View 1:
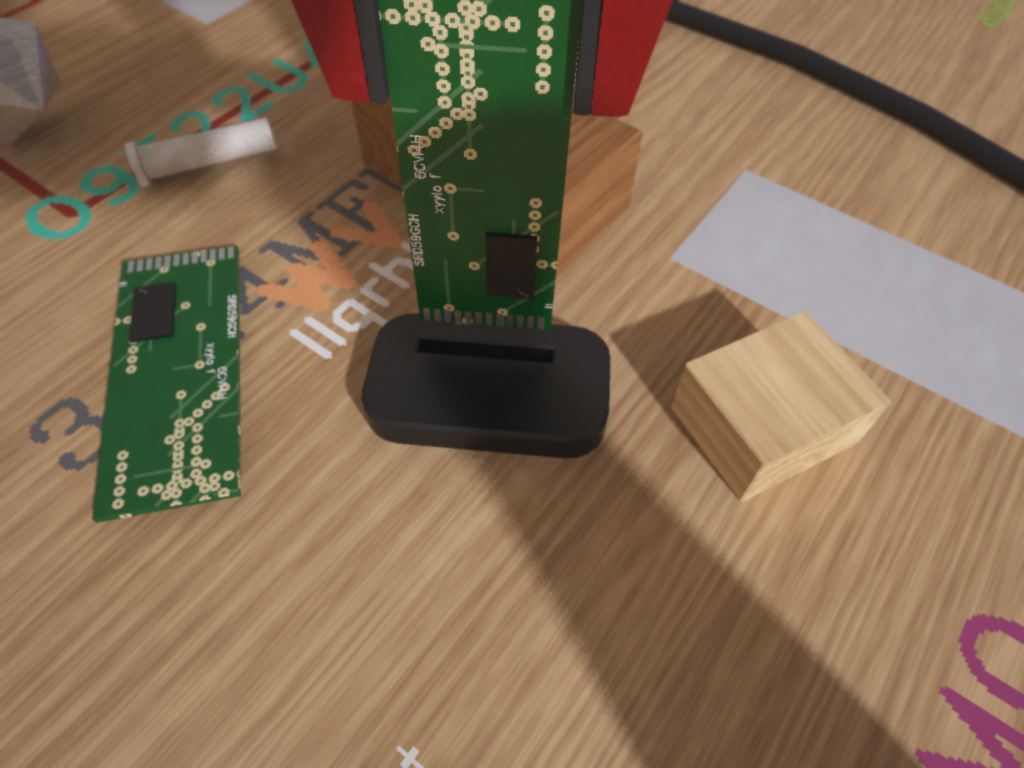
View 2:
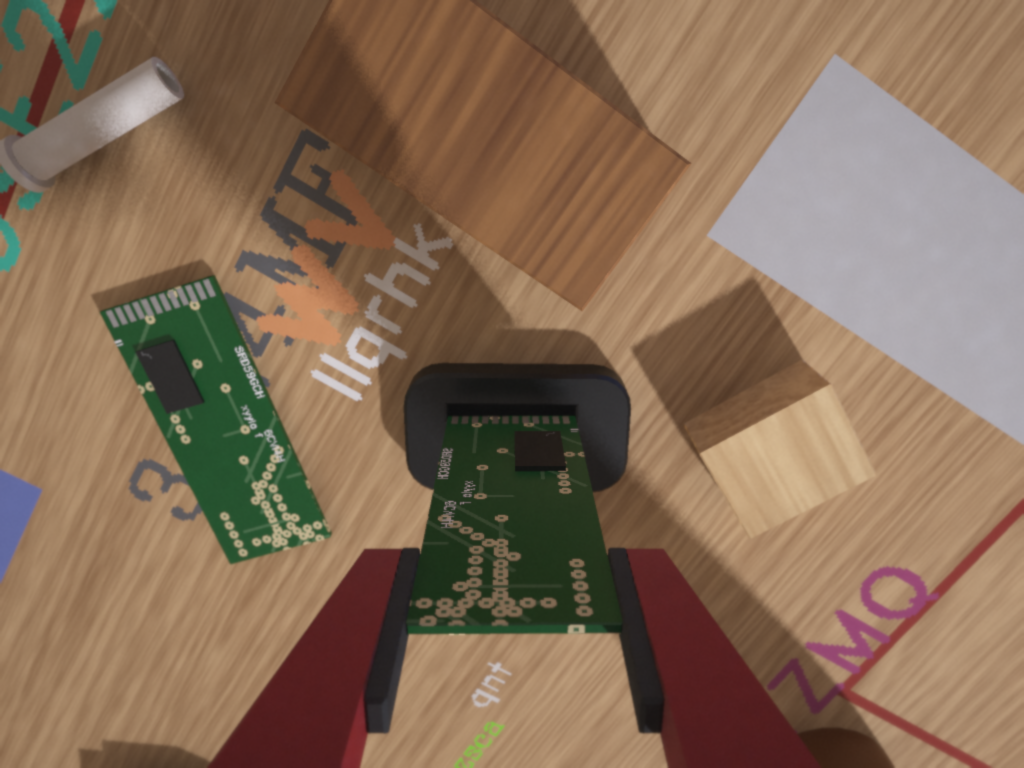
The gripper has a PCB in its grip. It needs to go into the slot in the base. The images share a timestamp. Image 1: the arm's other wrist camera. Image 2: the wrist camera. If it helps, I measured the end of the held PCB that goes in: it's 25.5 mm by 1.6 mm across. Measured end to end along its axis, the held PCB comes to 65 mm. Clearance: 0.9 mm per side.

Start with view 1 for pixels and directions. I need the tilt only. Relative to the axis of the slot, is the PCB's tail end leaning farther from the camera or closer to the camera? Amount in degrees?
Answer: 1° farther
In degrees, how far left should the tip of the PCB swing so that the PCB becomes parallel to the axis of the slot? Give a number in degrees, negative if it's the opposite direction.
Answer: -1
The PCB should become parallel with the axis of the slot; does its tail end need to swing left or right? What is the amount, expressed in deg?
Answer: 1° left
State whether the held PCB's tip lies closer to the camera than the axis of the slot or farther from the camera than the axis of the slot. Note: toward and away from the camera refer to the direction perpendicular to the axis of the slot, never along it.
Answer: farther
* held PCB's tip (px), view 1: (485, 323)
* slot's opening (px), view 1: (485, 349)
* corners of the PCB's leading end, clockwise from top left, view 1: (421, 314), (551, 324), (550, 331), (420, 321)
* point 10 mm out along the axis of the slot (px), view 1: (483, 317)
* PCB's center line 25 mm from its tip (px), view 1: (483, 227)
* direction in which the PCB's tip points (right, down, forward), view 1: [-0.02, 0.58, 0.82]
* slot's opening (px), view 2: (511, 412)
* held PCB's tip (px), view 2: (511, 419)
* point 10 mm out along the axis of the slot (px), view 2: (511, 432)
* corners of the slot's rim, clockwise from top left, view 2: (446, 404), (576, 406), (575, 421), (446, 419)
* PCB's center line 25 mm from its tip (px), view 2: (512, 476)
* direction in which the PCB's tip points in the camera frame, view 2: [-0.01, -0.33, 0.94]
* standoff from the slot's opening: 6.7 mm
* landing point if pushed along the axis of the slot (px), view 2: (511, 406)
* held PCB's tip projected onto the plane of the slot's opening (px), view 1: (486, 343)
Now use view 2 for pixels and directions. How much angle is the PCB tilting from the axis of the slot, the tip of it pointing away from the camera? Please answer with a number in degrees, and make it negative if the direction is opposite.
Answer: +1
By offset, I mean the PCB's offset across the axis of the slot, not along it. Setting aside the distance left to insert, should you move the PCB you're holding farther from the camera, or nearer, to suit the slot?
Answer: Farther
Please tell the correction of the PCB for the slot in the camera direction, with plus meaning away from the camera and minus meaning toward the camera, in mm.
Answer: +1.4 mm
